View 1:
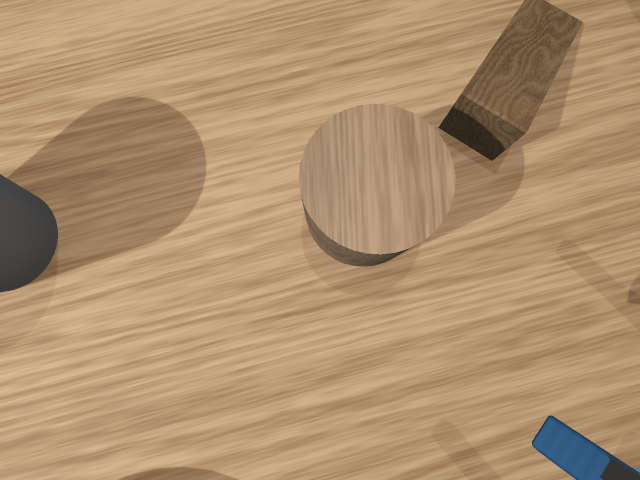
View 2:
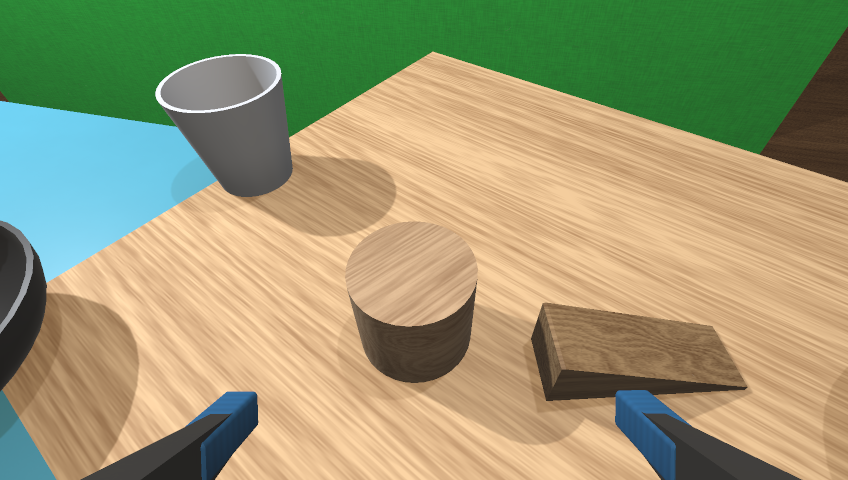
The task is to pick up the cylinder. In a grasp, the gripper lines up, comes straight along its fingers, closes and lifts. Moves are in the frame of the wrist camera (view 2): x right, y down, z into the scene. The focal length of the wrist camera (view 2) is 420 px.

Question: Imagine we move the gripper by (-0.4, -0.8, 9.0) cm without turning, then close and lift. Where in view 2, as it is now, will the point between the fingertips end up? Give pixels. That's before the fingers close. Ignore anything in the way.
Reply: (421, 316)

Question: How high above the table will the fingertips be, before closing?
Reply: 3.3 cm

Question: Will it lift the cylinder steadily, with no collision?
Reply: Yes

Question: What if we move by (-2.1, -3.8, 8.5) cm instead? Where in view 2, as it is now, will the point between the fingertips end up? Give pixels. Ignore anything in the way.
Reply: (386, 256)

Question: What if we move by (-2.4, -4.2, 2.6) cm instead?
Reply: (360, 250)
